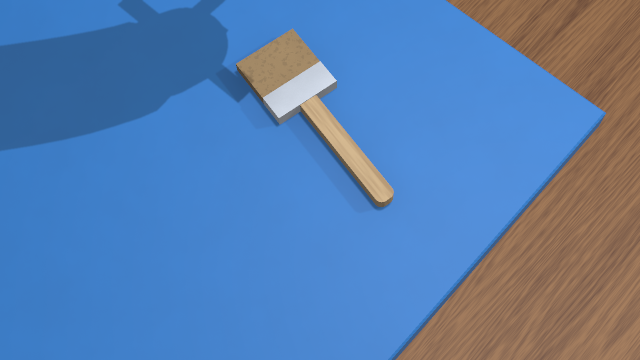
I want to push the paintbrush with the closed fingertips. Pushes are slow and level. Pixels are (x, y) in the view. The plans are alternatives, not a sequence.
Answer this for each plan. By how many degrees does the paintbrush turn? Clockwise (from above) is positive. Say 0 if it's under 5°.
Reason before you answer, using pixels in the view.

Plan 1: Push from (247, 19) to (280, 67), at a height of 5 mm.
Center of mass: (307, 101)
Looking along the push, its line passes 2 mm right of the center of mass.
That leaves almost no lever to turn it.
Answer: 0

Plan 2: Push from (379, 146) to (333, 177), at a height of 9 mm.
Center of mass: (307, 101)
Looking along the push, its line passes 76 mm left of the center of mass.
Pushing on the left turns it clockwise.
Answer: 21

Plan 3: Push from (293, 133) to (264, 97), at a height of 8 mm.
Center of mass: (307, 101)
Looking along the push, its line passes 30 mm left of the center of mass.
Pushing on the left turns it clockwise.
Answer: 17

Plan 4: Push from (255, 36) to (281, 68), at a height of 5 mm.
Center of mass: (307, 101)
Looking along the push, its line passes 1 mm left of the center of mass.
That leaves almost no lever to turn it.
Answer: 0

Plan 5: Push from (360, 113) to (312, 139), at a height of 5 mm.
Center of mass: (307, 101)
Looking along the push, its line passes 35 mm left of the center of mass.
Pushing on the left turns it clockwise.
Answer: 22

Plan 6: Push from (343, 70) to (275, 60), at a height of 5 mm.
Center of mass: (307, 101)
Looking along the push, its line passes 38 mm right of the center of mass.
Pushing on the right turns it counterclockwise.
Answer: -18
